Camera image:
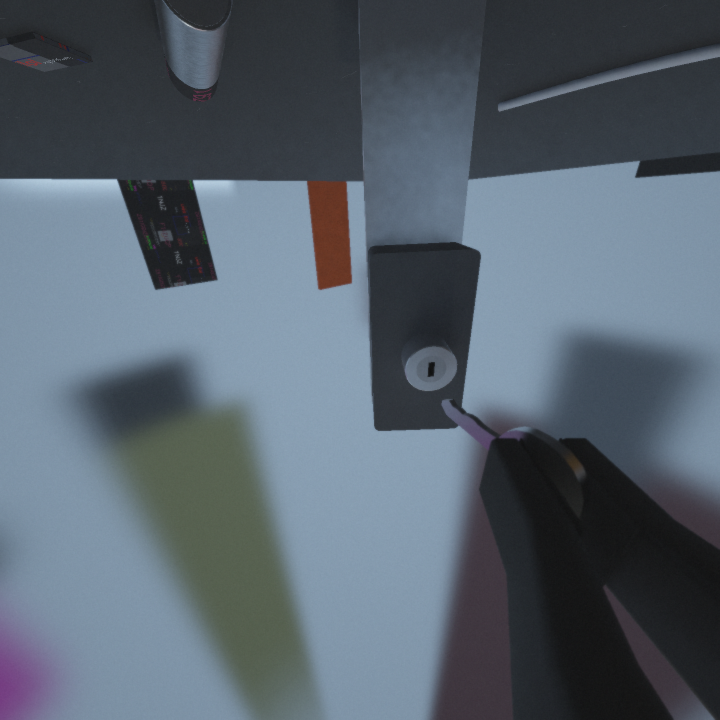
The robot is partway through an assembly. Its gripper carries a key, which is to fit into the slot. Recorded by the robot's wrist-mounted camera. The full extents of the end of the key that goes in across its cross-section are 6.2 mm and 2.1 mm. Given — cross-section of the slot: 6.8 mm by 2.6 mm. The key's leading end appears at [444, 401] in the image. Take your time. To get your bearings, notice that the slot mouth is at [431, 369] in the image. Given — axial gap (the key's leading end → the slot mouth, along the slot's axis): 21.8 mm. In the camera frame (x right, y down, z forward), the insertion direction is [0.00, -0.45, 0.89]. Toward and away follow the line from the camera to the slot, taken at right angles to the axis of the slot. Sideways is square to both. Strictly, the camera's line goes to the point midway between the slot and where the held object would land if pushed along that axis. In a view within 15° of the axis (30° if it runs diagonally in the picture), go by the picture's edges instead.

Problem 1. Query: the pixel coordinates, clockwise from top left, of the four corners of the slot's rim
[428, 362], [435, 362], [433, 376], [427, 376]

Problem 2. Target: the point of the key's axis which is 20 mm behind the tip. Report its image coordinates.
[488, 437]

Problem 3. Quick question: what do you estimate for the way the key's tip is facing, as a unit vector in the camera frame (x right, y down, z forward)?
[-0.44, -0.42, 0.79]

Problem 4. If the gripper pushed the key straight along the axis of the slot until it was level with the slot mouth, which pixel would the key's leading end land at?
[431, 371]

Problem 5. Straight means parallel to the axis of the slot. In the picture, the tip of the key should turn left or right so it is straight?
right

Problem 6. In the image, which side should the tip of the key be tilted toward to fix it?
Right

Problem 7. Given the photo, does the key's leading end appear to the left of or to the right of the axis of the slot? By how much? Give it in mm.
0.4 mm left

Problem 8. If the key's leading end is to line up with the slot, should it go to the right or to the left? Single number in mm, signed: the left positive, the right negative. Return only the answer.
-0.4

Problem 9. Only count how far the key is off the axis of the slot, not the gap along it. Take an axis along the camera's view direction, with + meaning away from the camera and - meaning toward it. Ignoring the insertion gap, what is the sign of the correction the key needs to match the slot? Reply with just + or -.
-

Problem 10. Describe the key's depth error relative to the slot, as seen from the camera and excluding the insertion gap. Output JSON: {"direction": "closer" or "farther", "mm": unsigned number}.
{"direction": "farther", "mm": 0.9}

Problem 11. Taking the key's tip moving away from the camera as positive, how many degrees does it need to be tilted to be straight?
13°

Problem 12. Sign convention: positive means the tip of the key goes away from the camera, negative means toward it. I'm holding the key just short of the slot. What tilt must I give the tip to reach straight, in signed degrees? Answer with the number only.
13
